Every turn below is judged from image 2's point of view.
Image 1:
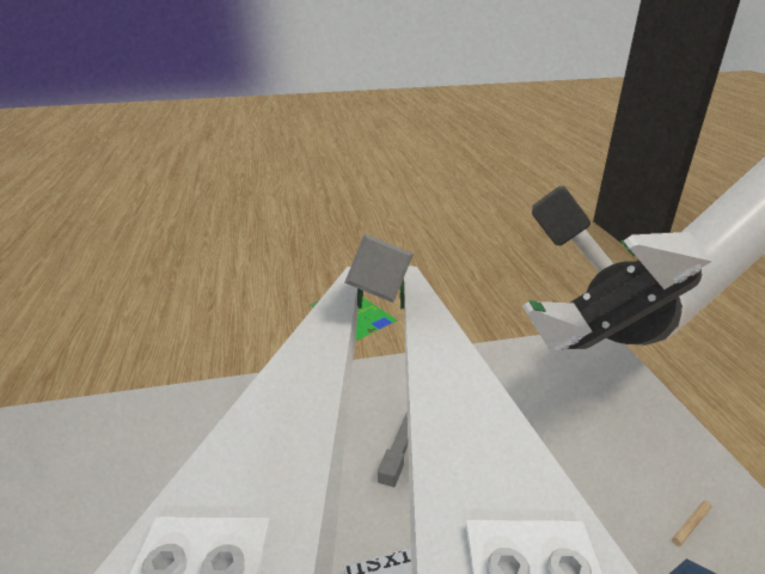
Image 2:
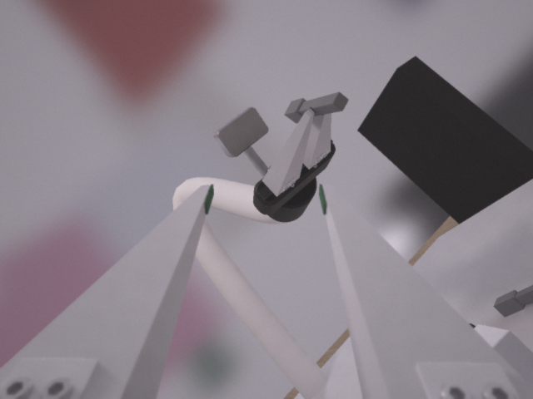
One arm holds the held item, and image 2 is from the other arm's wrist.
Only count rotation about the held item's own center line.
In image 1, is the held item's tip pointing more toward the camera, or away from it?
away
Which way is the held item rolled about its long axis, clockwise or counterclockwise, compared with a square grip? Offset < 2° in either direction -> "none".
counterclockwise
